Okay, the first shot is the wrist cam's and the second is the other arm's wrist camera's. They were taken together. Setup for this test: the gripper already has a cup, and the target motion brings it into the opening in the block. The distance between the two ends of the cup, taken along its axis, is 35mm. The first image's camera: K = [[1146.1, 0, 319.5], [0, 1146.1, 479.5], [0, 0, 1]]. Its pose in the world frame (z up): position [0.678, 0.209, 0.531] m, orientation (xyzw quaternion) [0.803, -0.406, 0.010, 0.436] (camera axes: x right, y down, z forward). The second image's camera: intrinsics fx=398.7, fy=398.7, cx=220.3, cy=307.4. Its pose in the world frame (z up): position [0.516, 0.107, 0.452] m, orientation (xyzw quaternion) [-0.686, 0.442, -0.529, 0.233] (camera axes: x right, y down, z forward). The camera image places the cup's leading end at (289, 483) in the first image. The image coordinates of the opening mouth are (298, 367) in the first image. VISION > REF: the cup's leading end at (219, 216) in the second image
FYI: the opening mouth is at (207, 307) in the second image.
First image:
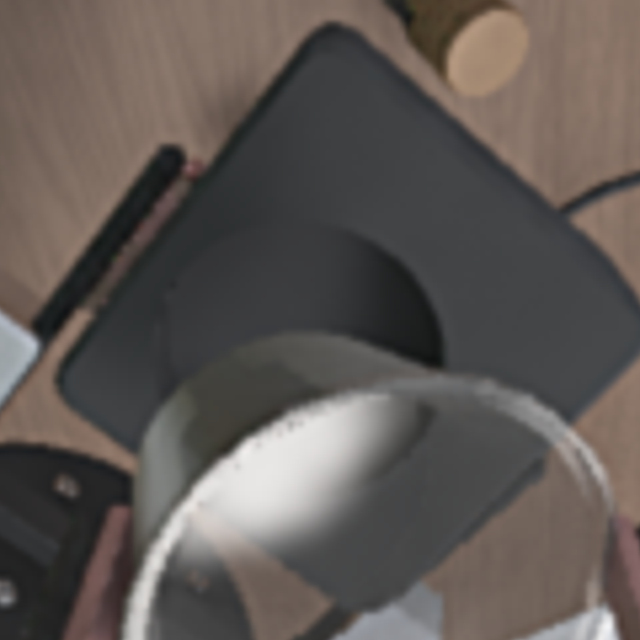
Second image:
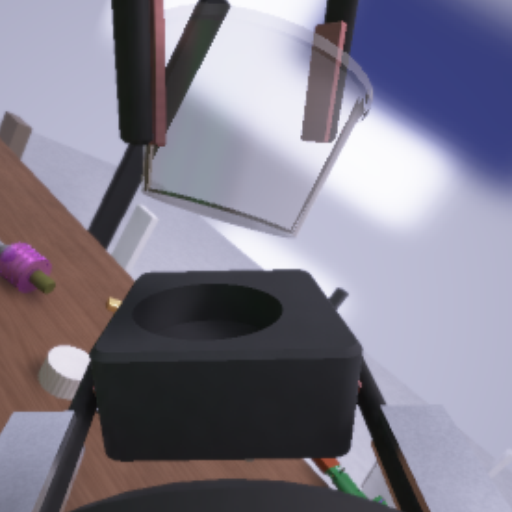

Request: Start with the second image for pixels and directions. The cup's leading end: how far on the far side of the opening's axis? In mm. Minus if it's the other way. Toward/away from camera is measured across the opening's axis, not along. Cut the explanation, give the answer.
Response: -5

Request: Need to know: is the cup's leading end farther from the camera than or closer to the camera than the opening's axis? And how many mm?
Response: 5 mm closer

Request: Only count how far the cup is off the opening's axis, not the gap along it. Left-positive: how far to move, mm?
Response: 4 mm

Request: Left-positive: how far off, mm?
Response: -4 mm

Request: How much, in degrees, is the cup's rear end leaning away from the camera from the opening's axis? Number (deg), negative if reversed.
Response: +12.4

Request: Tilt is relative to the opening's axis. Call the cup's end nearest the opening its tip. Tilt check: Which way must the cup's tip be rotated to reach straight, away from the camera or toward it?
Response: The tip must be rotated 12.4° away from the camera.

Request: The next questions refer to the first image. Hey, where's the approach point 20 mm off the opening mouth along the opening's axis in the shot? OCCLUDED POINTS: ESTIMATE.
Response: (289, 418)

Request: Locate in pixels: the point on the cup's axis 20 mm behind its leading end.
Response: (340, 557)

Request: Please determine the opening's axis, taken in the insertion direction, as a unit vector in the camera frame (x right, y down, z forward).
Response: [0.05, -0.44, 0.90]

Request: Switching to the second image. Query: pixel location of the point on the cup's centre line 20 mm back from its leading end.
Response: (241, 140)

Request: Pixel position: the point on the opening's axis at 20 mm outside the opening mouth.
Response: (205, 241)

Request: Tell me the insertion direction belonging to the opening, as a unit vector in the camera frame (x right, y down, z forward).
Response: [0.02, 0.93, 0.37]

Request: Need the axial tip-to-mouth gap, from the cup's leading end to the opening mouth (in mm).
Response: 28

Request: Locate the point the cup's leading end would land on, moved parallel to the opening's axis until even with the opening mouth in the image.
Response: (221, 312)

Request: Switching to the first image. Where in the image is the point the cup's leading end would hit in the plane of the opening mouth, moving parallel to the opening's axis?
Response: (301, 404)

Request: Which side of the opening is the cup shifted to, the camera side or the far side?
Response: The far side, 6 mm.
